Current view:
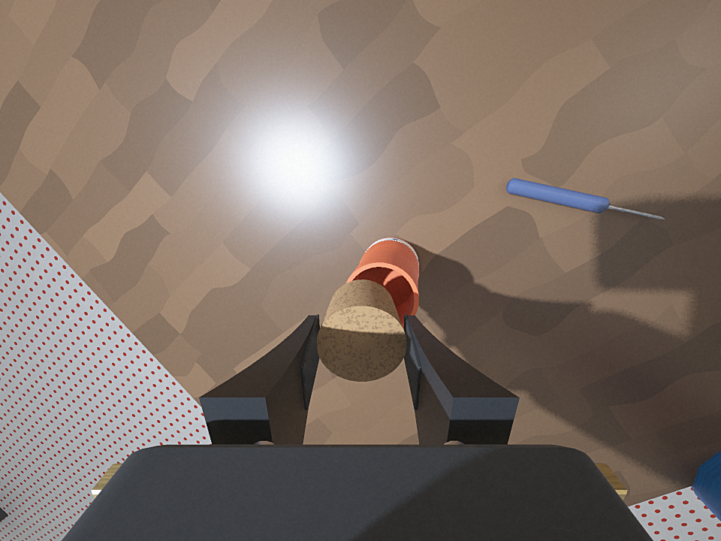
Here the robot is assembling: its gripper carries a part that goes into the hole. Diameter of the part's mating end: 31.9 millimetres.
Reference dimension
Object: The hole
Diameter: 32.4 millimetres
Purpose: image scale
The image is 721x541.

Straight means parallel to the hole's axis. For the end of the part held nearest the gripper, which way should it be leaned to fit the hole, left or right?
left
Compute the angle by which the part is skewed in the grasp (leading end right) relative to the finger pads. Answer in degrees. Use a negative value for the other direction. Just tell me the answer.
0
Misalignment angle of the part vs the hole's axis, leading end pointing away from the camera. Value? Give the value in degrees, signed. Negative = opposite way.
-3
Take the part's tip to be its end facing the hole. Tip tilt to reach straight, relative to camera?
3° away from the camera.
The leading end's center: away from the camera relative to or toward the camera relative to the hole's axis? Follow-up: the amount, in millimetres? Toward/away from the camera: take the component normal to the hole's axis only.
Away, 5.3 mm
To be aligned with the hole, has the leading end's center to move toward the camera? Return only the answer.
Yes
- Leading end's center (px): (362, 309)
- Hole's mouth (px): (380, 299)
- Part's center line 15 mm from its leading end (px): (361, 326)
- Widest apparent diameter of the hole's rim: 68 px
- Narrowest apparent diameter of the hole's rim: 63 px
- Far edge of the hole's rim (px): (369, 328)
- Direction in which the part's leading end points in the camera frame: [0.00, -0.37, 0.93]
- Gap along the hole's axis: 5.6 mm
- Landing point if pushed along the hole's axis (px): (363, 304)
